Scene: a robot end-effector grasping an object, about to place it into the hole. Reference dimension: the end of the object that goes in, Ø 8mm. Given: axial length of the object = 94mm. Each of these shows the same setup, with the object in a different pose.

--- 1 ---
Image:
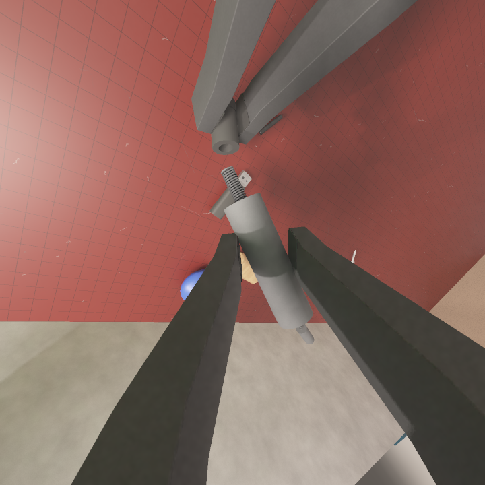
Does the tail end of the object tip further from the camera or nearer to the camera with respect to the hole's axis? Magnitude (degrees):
6° further
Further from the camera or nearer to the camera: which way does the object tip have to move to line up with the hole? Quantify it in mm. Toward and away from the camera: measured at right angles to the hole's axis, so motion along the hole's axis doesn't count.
12 mm further
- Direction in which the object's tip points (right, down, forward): [-0.42, -0.90, -0.07]

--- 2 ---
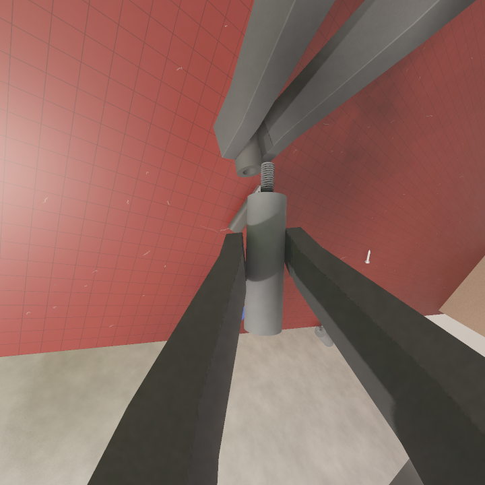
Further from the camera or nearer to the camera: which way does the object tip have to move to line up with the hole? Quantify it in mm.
6 mm further
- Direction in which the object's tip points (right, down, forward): [0.04, -1.00, 0.05]

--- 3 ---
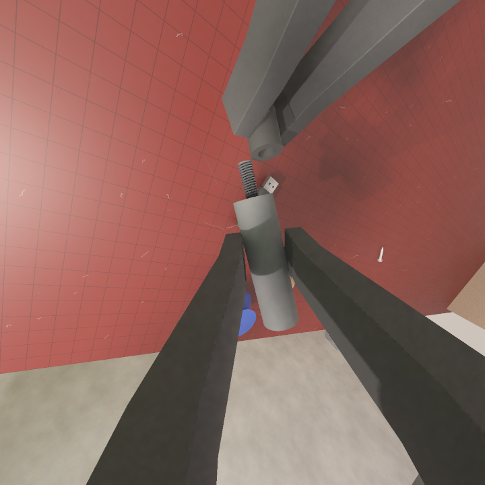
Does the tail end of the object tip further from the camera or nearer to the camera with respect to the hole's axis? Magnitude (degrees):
12° further
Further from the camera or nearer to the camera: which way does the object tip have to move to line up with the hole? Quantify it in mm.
2 mm nearer
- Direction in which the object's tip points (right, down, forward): [-0.24, -0.96, -0.14]

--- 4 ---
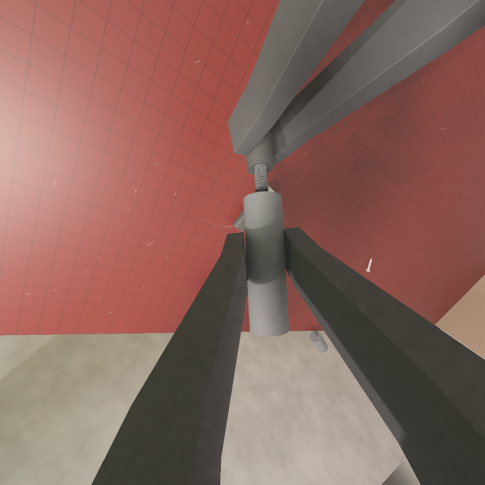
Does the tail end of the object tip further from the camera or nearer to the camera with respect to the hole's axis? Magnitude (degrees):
4° nearer
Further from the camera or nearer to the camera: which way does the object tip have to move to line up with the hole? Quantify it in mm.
4 mm further
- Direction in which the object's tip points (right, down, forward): [-0.04, -0.99, 0.12]

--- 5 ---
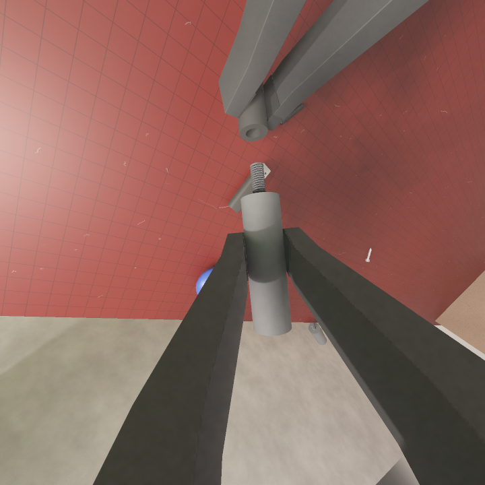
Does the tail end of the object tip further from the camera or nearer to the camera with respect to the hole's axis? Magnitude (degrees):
0°
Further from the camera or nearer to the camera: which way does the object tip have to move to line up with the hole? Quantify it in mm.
0 mm
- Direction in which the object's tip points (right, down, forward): [-0.09, -0.99, 0.05]

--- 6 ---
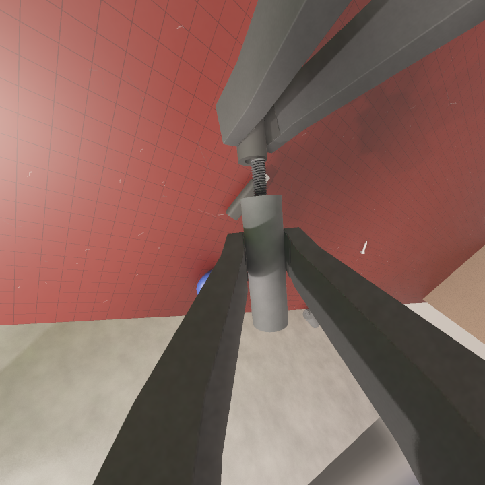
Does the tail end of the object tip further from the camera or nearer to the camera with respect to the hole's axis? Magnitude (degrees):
4° further
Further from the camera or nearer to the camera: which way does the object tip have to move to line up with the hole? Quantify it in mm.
7 mm further
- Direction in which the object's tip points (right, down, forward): [-0.09, -0.99, -0.14]

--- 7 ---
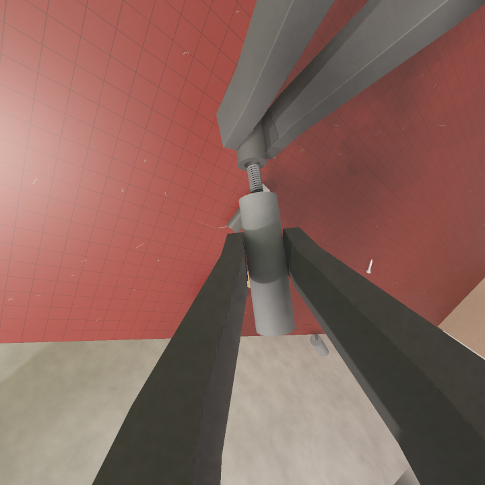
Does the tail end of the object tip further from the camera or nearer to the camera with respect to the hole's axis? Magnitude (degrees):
2° nearer
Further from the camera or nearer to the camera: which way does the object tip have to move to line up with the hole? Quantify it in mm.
3 mm nearer
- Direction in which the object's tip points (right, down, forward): [-0.12, -0.99, 0.11]

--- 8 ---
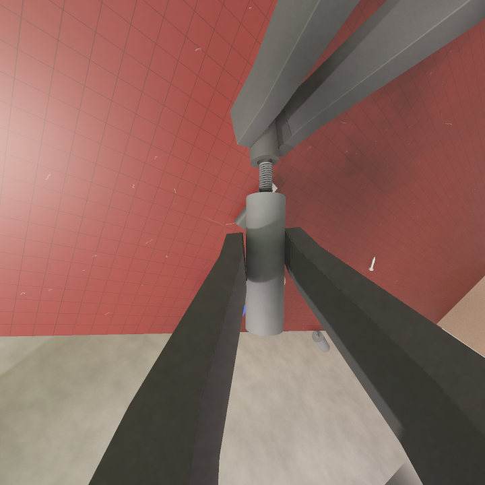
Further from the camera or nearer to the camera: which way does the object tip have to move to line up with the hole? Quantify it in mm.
1 mm further
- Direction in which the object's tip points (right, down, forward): [0.02, -1.00, 0.05]
